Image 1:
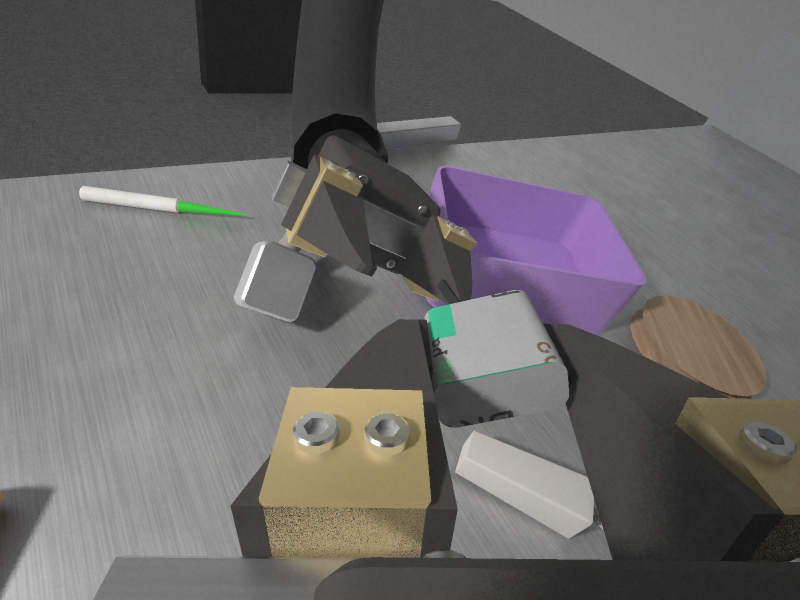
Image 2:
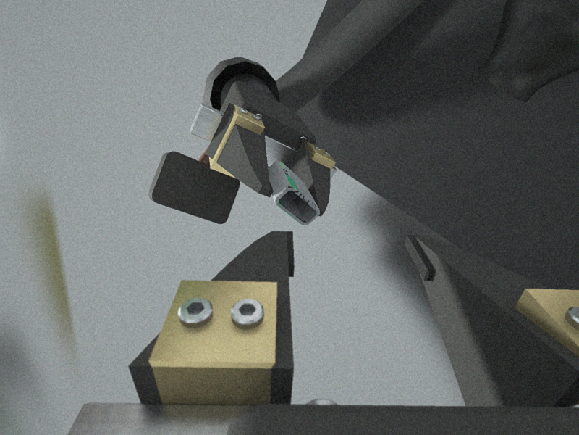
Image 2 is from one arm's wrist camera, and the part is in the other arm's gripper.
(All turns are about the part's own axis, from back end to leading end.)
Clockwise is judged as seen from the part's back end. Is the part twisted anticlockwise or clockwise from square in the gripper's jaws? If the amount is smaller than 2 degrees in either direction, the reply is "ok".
anticlockwise

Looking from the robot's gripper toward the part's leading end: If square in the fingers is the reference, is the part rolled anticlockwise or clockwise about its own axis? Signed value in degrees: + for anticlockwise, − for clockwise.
17

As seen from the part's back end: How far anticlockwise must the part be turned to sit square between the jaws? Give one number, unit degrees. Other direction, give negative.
-17

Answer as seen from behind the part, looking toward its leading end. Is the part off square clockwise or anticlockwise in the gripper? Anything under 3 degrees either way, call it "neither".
anticlockwise
